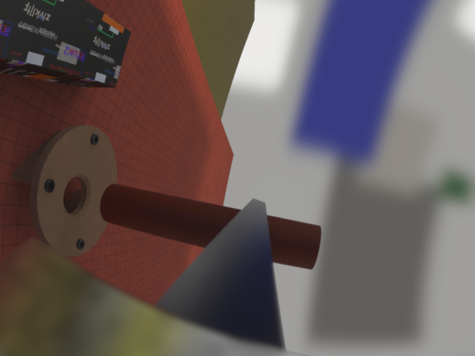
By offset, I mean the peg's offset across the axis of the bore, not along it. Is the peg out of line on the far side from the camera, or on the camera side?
On the camera side, 1.8 mm.

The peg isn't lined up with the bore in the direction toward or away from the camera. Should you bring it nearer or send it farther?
Farther

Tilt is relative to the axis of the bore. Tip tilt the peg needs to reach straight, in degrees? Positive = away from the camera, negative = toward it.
-4°

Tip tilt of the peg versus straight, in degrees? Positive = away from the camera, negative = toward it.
+4°

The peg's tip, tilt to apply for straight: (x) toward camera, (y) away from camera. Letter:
x
